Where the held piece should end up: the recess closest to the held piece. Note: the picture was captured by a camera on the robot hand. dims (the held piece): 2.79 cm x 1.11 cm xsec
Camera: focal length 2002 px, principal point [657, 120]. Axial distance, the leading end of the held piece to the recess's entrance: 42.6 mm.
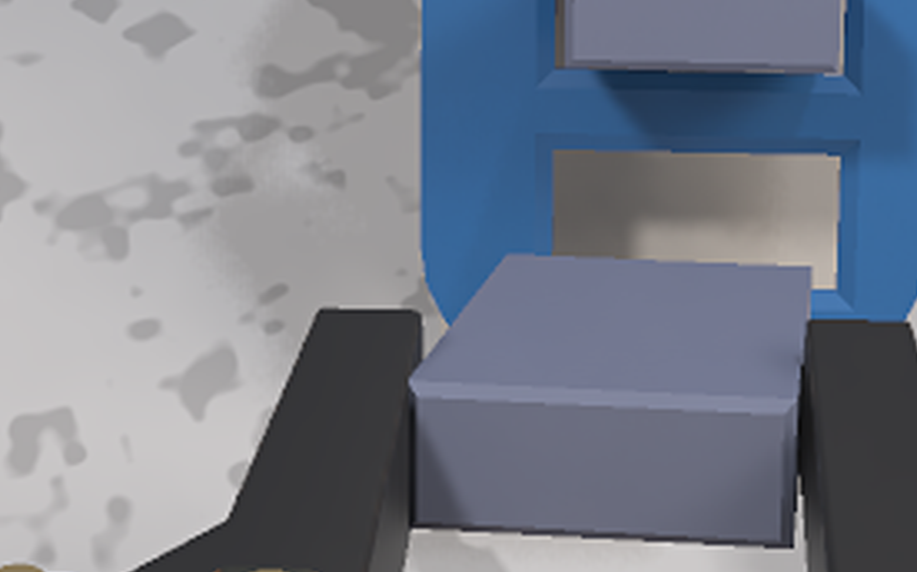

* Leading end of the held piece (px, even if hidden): [658, 316]
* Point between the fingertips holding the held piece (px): [613, 383]
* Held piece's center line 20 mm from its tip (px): [633, 378]
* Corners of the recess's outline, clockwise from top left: [552, 150], [841, 156], [837, 293], [550, 287]
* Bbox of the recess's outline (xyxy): [550, 150, 841, 293]
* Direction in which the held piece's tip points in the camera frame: [0.10, -0.16, 0.98]
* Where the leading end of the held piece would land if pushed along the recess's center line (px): [661, 233]

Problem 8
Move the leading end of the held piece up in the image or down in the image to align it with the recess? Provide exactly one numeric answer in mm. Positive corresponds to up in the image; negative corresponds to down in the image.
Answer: +1

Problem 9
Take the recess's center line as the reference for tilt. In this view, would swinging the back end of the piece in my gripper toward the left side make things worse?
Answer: Yes

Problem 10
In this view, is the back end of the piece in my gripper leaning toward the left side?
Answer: Yes

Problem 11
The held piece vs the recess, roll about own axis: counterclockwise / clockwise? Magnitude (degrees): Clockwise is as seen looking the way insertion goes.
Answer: 0 deg

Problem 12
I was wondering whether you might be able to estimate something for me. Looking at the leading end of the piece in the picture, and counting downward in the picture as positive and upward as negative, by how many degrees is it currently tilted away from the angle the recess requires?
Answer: -2°
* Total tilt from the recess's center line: 6 deg
